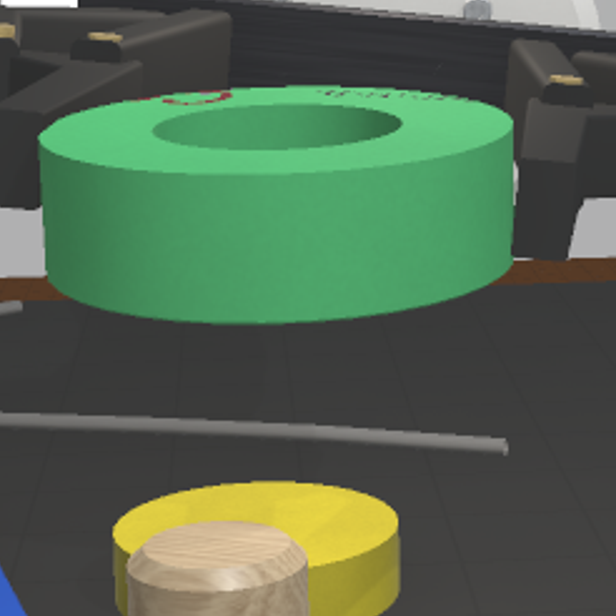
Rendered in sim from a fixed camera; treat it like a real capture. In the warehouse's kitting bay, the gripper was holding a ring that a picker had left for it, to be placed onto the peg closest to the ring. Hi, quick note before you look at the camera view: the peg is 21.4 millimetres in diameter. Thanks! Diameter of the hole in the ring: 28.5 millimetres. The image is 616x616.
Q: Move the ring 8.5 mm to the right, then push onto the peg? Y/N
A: No. That move goes the wrong way. Tilt the ring's rear end 3° further from the camera, pivoting on its lower end. Shift the ring 8.5 mm to the left. Then push it straight on.
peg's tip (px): (216, 544)
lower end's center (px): (282, 260)
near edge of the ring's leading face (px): (288, 324)
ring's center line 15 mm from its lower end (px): (277, 132)
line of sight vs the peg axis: 71°
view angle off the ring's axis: 76°
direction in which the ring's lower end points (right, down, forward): [0.02, 0.98, 0.21]
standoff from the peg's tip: 34.4 mm
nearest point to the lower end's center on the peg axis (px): (208, 259)
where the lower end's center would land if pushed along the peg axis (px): (289, 547)
